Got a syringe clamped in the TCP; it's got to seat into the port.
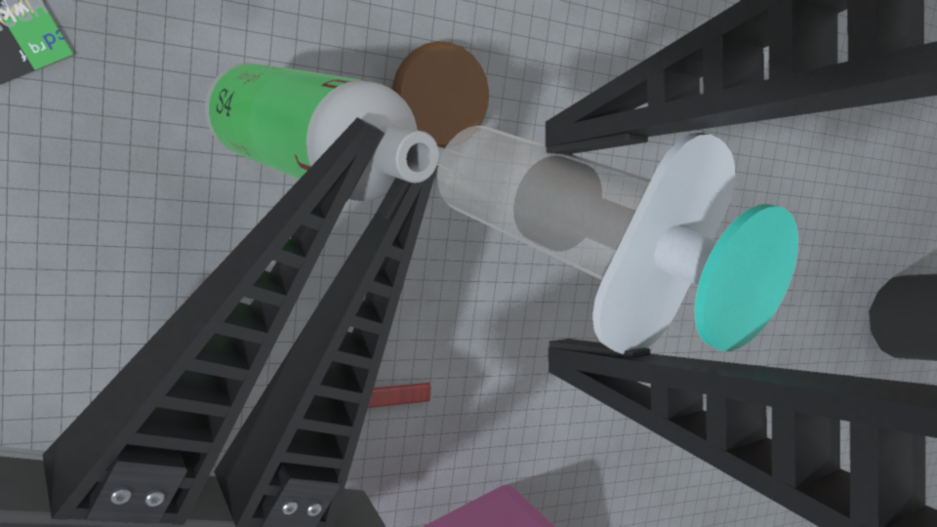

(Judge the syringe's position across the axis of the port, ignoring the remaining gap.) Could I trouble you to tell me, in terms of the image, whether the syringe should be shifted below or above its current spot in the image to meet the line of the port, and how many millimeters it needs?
Below, 1.7 mm
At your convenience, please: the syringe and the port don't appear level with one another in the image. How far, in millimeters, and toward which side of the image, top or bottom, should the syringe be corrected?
Toward the bottom, 1.7 mm
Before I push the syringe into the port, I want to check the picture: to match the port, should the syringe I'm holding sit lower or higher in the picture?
lower
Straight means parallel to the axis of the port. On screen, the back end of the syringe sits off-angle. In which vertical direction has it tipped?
Down
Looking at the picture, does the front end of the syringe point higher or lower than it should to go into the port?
higher
